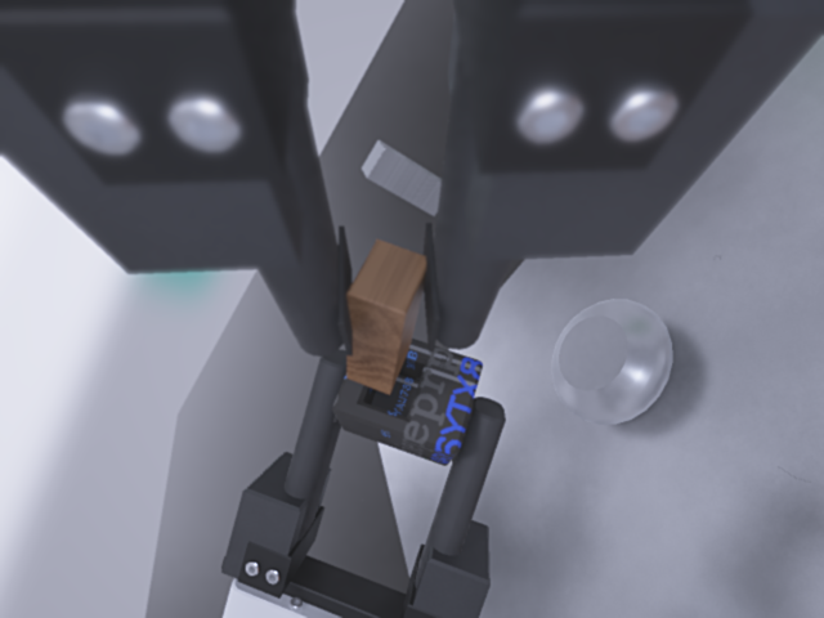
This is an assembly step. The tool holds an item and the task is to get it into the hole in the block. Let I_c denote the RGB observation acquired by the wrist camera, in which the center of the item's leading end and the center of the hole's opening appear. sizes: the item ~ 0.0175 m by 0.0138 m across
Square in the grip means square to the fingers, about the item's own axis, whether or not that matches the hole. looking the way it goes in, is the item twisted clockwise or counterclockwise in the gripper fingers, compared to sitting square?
clockwise
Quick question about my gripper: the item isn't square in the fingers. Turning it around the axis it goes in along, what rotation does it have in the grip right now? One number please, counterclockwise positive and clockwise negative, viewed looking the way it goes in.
-23.4°
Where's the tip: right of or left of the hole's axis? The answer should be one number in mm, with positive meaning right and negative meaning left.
-4.4
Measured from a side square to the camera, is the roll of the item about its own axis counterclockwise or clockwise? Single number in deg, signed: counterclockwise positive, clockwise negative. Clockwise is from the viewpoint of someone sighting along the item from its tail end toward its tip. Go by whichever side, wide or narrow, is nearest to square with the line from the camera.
-15.2
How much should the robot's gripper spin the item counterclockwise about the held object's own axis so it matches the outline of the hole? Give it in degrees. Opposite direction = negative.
1.6
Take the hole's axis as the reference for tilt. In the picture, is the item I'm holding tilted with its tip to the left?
Yes
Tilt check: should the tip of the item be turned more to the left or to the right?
right
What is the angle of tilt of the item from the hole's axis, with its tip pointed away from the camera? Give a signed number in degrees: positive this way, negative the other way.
-7.6
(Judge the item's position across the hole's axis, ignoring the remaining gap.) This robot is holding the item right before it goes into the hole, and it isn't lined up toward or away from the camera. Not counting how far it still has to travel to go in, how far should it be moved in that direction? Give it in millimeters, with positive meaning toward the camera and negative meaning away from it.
+2.7 mm
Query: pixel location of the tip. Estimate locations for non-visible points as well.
(379, 362)
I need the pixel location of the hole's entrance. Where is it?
(394, 381)
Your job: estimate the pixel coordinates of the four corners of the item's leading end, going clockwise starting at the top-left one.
(370, 333), (408, 348), (388, 393), (348, 377)
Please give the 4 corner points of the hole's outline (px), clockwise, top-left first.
(382, 348), (425, 363), (406, 416), (362, 401)
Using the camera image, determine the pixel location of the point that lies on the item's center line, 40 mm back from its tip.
(389, 287)
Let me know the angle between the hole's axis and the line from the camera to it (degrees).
16.1°
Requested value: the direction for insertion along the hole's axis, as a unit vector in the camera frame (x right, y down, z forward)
[-0.03, 0.42, 0.91]
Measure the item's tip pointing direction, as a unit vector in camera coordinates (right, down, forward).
[-0.12, 0.54, 0.83]
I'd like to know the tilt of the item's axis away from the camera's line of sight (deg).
26.5°
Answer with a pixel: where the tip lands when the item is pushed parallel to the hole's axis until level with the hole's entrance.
(380, 374)
